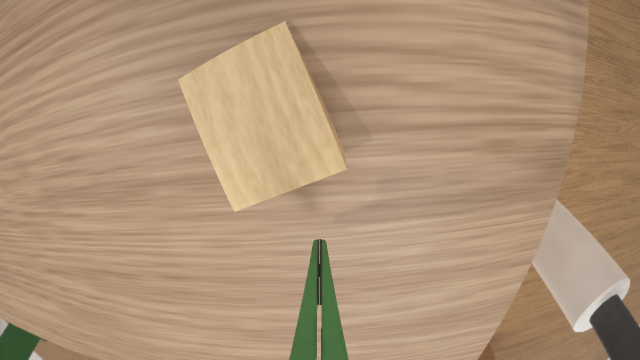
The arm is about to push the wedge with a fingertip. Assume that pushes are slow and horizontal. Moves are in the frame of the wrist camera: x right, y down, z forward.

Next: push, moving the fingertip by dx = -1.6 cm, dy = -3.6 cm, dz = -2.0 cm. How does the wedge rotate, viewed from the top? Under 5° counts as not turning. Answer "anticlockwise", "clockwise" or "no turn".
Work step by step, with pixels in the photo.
The push goes from (319, 243) to (281, 170).
In the photo, it goes mostly up.
The center of mass is at (266, 132). Projected to the push's height, it's at (263, 139).
The push's line passes through the center of mass.
Pushing up, through the center of mass, slides it with almost no turn.
Answer: no turn

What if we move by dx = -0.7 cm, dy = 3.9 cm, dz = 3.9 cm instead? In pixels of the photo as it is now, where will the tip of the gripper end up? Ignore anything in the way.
(308, 287)

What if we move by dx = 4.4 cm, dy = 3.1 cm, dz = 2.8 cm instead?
(389, 280)

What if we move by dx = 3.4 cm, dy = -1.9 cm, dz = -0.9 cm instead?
(389, 207)
